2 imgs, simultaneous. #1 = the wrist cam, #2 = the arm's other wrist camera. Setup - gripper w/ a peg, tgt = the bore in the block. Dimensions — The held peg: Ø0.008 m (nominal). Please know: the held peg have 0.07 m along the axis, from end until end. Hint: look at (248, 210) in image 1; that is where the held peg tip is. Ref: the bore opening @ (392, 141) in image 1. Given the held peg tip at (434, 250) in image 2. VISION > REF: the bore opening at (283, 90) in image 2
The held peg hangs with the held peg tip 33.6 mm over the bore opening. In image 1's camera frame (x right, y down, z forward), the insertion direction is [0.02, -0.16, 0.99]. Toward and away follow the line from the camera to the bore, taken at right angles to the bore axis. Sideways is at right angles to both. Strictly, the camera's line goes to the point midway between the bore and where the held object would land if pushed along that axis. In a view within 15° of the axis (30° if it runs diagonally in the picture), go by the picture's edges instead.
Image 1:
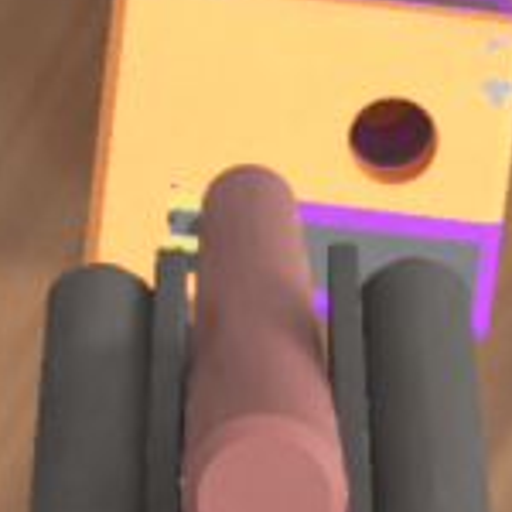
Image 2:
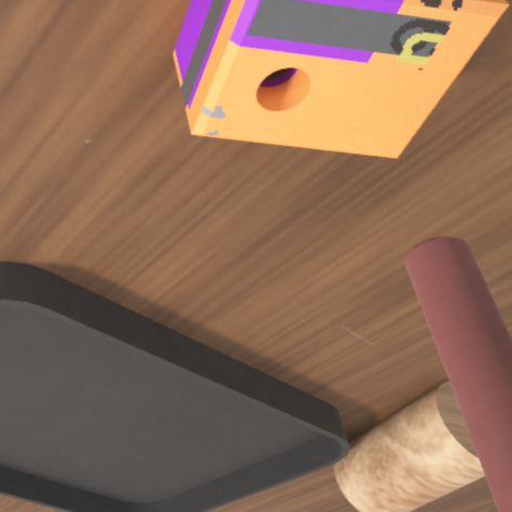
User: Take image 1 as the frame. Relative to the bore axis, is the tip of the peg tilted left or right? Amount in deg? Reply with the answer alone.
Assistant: 1 degree left

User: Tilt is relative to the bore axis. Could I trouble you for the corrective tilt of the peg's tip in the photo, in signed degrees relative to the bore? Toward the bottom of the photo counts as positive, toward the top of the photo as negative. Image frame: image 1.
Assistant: -4°

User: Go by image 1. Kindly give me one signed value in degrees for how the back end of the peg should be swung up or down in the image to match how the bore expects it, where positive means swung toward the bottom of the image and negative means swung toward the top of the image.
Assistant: +4°

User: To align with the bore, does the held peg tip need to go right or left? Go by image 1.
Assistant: right

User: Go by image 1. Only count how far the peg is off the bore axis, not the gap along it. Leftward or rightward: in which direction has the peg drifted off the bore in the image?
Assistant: Leftward

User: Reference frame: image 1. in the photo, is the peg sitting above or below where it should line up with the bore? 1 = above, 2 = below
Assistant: 1
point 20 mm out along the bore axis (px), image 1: (405, 193)
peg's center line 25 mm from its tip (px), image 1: (252, 281)
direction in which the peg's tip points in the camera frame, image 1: [0.00, -0.09, 1.00]
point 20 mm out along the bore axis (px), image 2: (315, 170)
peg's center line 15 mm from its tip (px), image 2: (474, 347)
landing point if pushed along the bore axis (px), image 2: (358, 101)
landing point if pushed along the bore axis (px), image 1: (252, 119)
